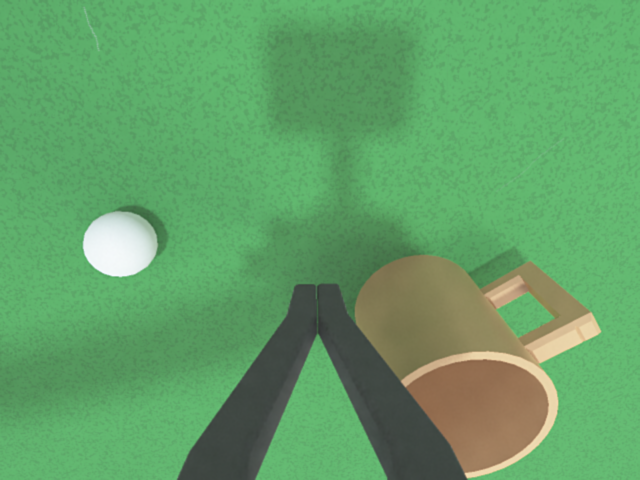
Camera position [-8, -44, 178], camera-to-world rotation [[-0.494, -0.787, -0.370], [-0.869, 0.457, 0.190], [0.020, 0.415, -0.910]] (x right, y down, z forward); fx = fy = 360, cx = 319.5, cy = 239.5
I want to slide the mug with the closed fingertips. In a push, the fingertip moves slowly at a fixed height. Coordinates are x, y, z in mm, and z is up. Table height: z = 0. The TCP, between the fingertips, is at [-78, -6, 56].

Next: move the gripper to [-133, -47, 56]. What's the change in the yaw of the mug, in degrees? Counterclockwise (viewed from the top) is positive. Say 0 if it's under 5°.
-28

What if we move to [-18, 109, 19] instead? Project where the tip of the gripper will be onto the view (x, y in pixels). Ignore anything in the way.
[53, 265]

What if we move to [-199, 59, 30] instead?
[323, 459]
